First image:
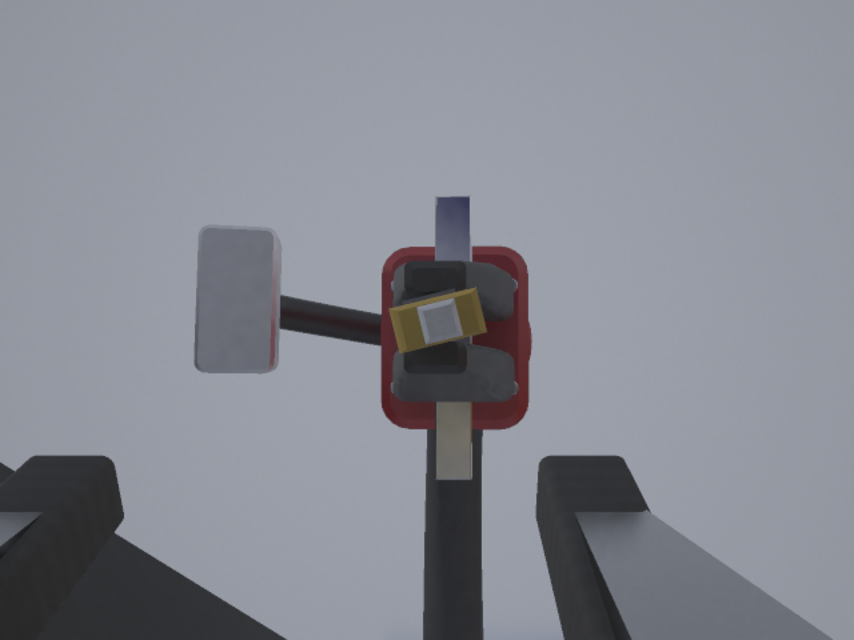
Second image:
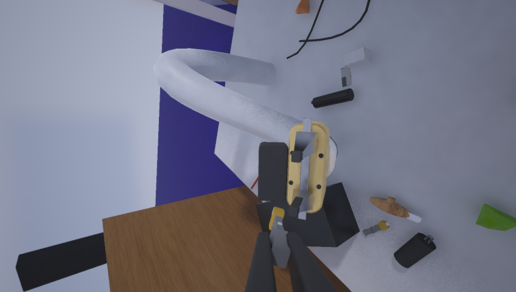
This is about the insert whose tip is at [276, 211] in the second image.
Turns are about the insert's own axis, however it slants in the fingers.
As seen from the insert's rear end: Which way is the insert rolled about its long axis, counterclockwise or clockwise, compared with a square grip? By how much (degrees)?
clockwise, 14°
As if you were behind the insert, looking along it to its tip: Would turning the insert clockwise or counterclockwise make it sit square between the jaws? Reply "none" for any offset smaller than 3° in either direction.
counterclockwise
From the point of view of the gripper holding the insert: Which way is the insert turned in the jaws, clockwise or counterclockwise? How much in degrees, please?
clockwise, 14°
